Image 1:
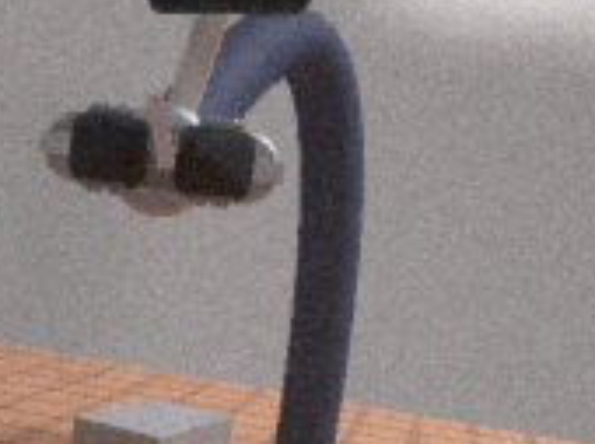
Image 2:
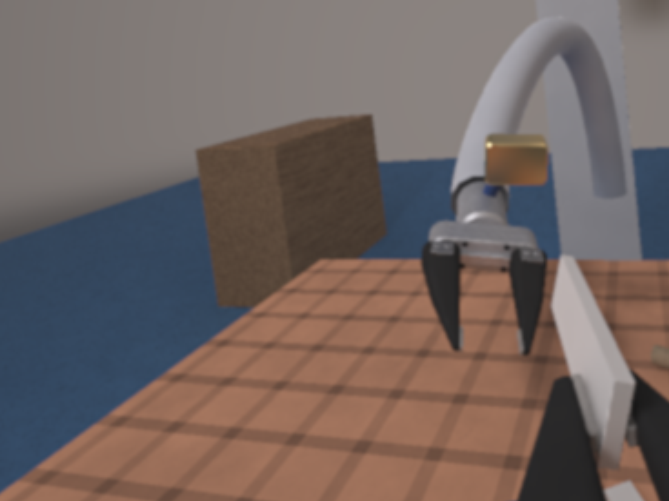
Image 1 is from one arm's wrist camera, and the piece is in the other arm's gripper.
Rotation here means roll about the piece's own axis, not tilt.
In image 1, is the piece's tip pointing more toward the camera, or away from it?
Toward
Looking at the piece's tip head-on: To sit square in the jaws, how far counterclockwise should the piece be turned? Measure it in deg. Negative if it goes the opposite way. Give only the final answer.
-17
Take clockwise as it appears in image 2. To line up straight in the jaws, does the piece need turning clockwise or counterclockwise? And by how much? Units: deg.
Counterclockwise, 17°
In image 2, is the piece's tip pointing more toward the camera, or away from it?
Away
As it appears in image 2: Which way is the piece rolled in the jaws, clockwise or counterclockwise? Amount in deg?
Clockwise, 17°
